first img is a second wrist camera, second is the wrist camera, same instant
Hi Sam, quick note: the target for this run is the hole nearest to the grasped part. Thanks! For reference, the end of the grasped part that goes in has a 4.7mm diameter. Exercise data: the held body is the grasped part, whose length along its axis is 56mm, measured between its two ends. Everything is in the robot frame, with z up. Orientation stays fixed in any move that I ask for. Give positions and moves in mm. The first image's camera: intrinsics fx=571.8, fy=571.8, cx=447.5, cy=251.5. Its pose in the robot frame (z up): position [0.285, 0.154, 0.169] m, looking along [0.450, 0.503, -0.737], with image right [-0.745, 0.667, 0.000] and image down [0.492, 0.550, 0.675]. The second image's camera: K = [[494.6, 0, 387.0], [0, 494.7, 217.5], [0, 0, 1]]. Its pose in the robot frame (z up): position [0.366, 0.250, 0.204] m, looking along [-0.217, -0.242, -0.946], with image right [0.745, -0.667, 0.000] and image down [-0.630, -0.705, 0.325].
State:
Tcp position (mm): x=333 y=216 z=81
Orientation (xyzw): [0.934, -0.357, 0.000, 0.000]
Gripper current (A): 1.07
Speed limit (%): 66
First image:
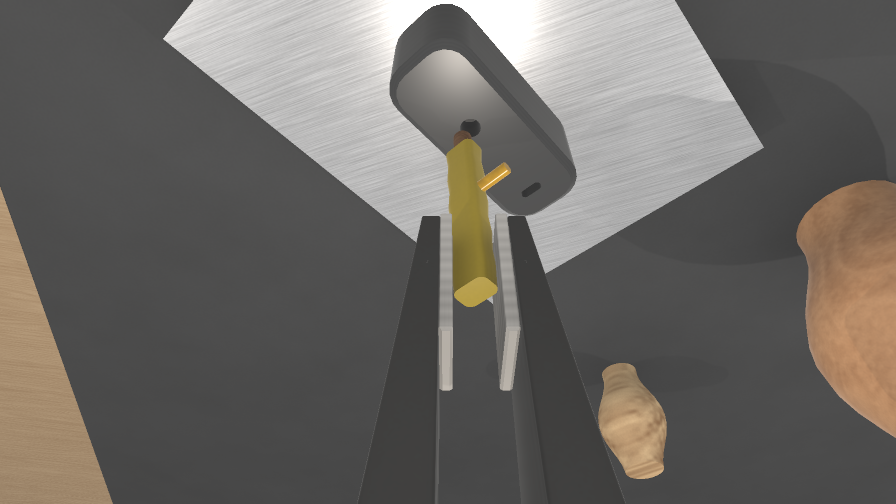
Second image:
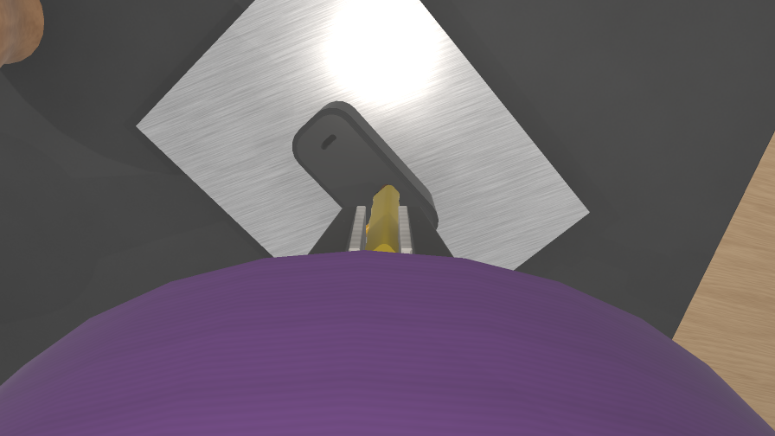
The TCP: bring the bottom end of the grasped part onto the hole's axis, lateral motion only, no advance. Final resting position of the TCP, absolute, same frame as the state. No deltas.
x=330 y=215 z=81
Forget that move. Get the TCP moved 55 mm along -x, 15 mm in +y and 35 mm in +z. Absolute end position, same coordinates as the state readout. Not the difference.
x=278 y=231 z=116
